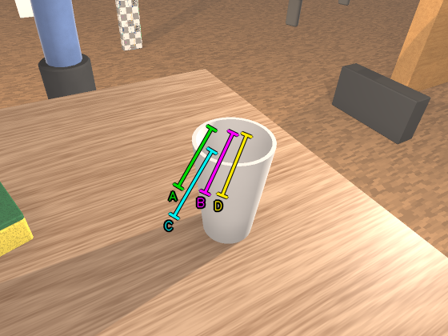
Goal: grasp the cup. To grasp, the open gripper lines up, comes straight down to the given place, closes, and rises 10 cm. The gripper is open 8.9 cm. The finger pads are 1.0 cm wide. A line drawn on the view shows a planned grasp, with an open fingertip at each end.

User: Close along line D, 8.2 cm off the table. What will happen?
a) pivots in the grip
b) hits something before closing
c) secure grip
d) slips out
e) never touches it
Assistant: c
